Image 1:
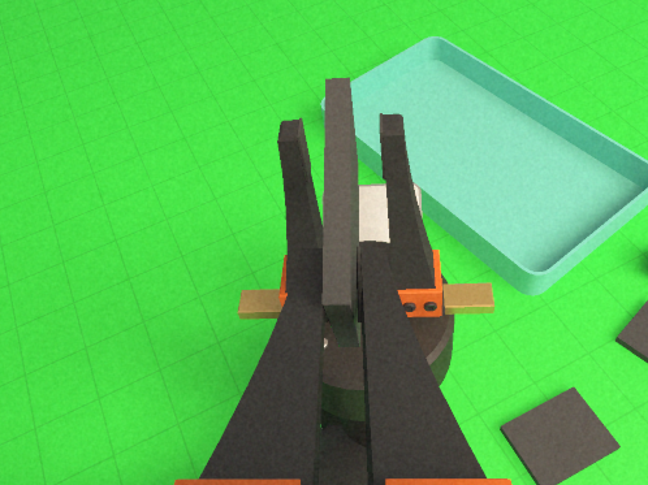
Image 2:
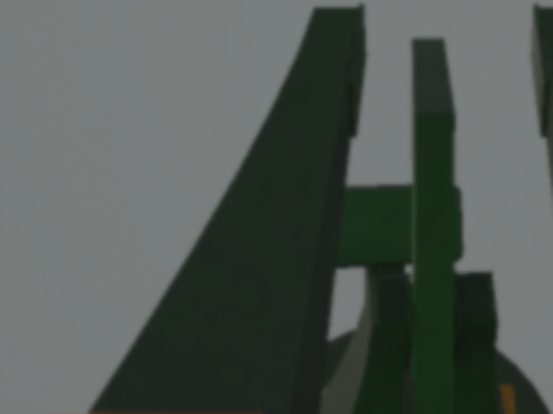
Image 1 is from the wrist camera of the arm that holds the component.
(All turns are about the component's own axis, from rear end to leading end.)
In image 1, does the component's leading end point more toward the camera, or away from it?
Away

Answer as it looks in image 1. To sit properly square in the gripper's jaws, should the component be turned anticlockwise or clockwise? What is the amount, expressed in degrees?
Clockwise, 4 deg
